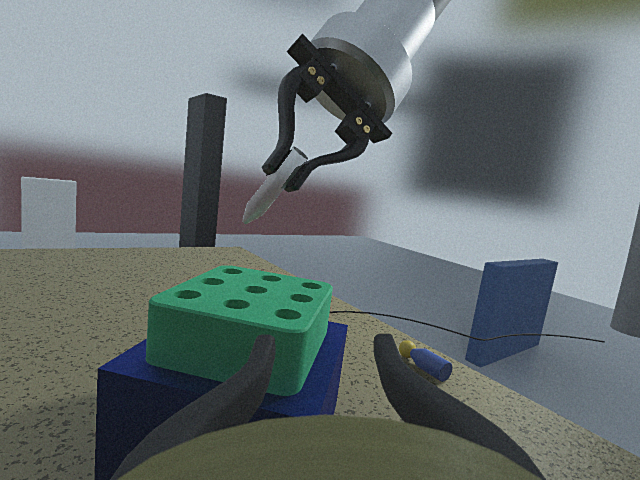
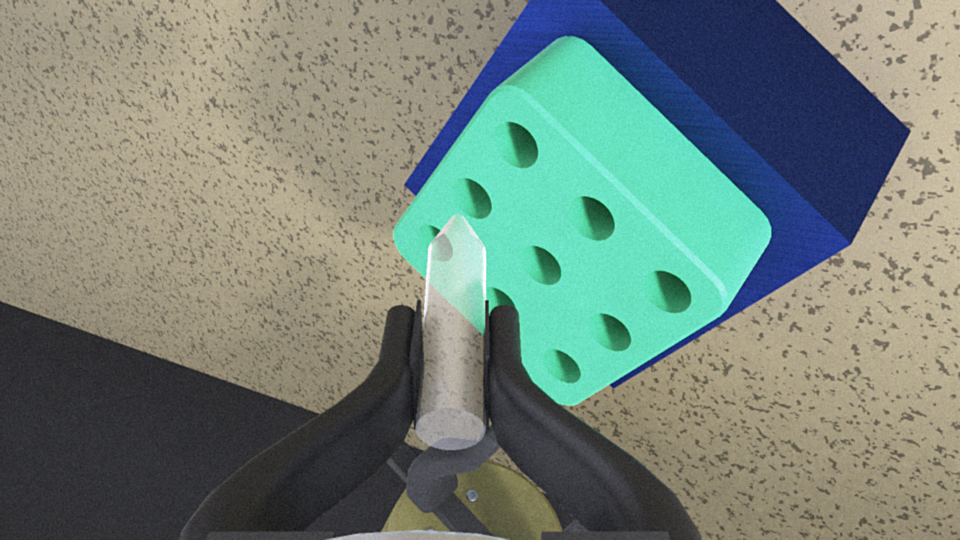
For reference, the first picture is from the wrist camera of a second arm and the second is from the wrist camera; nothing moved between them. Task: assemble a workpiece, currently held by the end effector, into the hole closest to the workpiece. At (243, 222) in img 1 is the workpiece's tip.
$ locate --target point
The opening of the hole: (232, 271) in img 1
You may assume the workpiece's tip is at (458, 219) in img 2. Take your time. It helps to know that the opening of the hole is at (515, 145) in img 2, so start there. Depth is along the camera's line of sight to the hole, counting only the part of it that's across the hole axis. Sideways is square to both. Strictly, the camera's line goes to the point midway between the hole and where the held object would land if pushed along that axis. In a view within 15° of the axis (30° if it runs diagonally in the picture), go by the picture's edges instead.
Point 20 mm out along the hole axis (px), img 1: (234, 241)
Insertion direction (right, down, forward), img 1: [-0.13, 0.98, 0.16]
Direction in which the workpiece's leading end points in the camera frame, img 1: [-0.62, 0.78, -0.04]
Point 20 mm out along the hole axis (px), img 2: (471, 185)
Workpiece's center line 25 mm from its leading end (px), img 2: (455, 297)
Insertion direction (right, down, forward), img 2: [0.55, -0.56, 0.61]
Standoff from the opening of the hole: 0.032 m
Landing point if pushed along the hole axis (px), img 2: (531, 151)
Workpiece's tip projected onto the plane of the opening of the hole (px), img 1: (239, 271)
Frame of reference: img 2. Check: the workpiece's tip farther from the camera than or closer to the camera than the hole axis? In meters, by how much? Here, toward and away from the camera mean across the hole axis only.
0.003 m closer
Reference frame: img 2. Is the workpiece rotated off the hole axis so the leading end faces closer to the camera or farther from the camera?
Farther
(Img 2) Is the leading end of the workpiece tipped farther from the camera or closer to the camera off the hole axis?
Farther
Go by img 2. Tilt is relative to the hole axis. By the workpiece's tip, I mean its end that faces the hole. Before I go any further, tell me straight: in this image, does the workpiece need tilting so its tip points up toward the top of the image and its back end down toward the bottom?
No
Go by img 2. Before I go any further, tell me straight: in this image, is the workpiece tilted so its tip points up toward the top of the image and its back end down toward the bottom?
Yes
